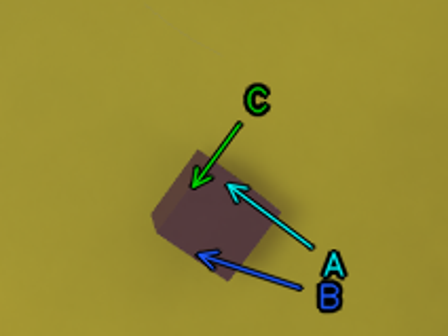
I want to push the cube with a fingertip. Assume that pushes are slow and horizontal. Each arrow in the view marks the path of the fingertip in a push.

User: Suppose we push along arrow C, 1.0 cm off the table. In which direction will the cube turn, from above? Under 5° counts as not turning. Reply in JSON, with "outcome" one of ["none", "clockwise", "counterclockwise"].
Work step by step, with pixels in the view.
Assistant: The push goes from (239, 124) to (193, 186).
In the view, it goes mostly down.
The center of mass is at (212, 212).
The push's line passes left of the center of mass.
Pushing down, left of the center of mass, turns it counterclockwise.
Answer: {"outcome": "counterclockwise"}
